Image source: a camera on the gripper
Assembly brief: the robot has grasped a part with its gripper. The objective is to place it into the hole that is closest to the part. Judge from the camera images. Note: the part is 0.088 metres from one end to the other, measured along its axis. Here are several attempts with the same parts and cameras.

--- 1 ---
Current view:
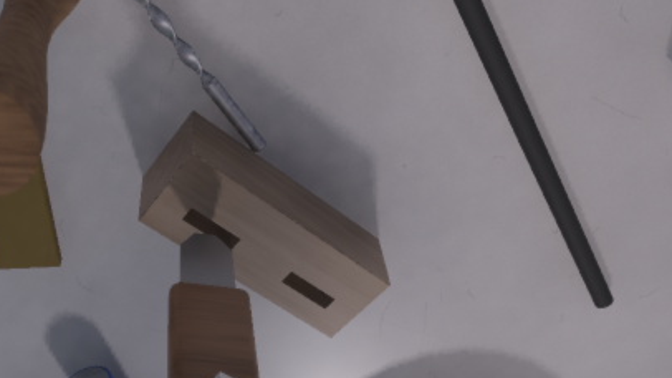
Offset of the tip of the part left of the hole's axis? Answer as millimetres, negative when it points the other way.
+1.9

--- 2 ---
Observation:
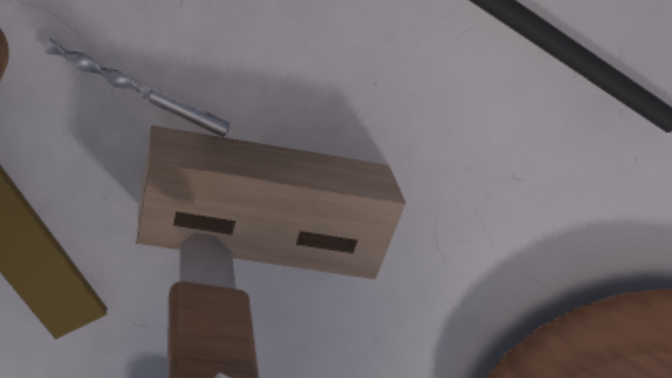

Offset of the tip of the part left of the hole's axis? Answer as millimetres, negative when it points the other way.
0.0

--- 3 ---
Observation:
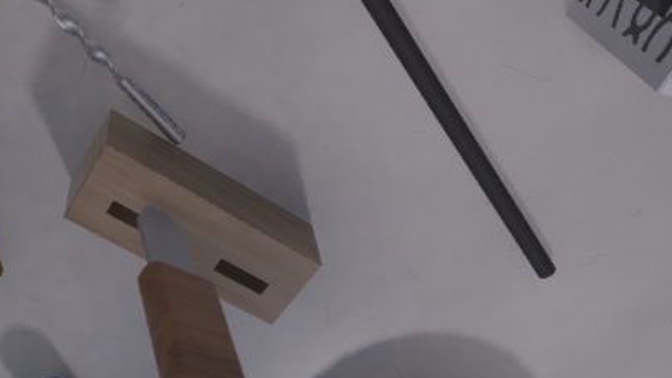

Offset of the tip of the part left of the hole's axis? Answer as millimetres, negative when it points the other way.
-5.3

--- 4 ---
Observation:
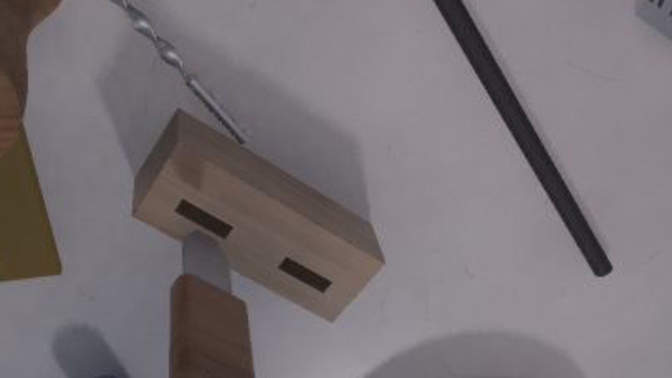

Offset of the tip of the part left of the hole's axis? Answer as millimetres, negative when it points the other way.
0.0
